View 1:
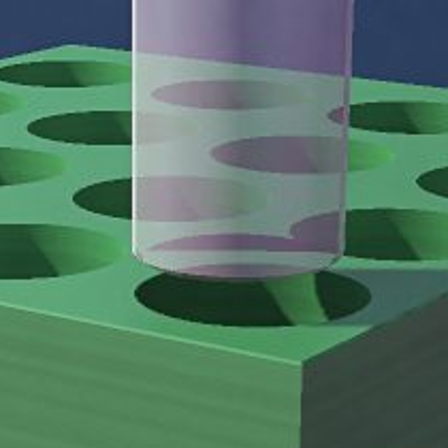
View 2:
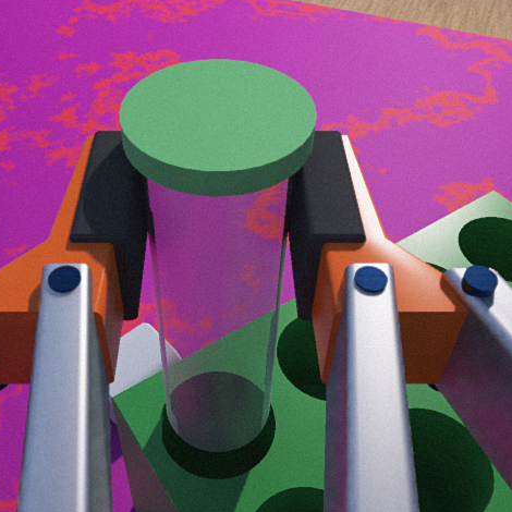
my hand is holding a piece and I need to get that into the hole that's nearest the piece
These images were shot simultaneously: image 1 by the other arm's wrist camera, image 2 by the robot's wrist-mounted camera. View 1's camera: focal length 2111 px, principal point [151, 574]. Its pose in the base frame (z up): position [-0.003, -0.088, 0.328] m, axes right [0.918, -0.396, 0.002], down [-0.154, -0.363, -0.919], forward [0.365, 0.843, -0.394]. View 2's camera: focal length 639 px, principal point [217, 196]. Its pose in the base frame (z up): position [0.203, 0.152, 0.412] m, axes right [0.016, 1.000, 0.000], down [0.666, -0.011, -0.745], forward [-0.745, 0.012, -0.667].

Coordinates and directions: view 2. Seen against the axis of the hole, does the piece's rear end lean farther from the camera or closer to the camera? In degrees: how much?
0°
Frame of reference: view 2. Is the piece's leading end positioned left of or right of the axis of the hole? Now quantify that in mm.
0.1 mm right
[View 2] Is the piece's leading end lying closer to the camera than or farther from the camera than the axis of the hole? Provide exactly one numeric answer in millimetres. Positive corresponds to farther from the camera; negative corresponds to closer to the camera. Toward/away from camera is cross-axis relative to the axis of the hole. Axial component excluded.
2.3
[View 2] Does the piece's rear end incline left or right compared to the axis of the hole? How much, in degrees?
0°
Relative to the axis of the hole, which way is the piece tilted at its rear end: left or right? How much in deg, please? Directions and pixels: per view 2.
0°
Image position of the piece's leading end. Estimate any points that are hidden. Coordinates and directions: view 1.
[237, 257]
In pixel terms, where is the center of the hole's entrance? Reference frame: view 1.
[252, 293]
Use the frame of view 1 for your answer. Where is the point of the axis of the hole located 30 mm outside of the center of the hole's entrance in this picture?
[257, 60]
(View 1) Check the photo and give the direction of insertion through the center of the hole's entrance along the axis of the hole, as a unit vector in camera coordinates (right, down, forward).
[0.00, 0.92, 0.39]
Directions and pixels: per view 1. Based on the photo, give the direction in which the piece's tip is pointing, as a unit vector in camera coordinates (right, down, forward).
[0.00, 0.92, 0.39]
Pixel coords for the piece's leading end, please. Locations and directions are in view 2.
[217, 404]
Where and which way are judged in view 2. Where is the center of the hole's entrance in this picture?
[217, 421]
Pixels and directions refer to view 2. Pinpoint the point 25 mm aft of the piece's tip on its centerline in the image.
[217, 348]
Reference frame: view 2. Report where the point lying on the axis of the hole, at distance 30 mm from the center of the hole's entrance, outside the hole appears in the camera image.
[217, 357]
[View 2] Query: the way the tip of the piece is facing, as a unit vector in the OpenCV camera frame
[0.00, 0.75, 0.67]
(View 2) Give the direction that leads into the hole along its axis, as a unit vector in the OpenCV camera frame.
[0.00, 0.75, 0.67]
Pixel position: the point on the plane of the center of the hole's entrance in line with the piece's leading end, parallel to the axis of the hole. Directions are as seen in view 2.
[217, 414]
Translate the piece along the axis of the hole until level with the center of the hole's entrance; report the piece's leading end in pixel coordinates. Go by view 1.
[236, 295]
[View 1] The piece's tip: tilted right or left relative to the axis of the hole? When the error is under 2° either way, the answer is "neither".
neither
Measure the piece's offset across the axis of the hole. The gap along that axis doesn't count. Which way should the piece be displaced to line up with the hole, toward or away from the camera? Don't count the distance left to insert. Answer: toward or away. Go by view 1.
away
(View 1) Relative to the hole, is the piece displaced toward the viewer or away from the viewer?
Toward the viewer
